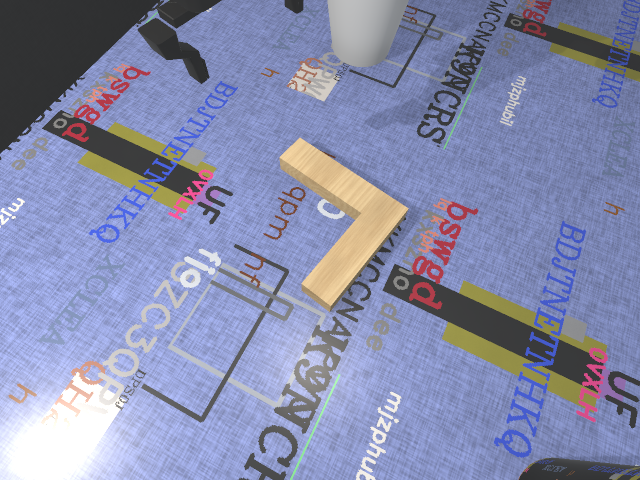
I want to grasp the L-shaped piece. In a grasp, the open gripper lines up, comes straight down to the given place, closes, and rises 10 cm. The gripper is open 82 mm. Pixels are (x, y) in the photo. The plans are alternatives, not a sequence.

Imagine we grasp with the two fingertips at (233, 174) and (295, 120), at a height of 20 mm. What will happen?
The fingers miss it, and close on air.

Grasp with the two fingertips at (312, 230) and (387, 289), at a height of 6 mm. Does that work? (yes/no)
yes

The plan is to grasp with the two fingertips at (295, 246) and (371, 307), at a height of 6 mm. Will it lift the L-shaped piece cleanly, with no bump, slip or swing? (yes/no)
yes

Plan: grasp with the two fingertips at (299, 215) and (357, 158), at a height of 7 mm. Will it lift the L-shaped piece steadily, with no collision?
Yes.

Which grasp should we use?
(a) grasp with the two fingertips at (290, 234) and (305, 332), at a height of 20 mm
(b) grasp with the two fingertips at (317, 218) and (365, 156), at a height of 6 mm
(b)

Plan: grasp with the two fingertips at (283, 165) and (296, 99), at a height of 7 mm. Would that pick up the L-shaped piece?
No.

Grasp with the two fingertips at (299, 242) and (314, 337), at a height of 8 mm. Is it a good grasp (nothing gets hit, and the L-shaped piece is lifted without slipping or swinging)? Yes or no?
No

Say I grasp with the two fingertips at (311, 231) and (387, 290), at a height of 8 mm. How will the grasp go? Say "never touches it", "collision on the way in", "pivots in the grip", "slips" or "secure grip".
secure grip

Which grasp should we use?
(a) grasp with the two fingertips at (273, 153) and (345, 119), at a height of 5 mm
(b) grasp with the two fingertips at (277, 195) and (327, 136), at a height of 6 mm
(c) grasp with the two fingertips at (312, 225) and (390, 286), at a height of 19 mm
(b)
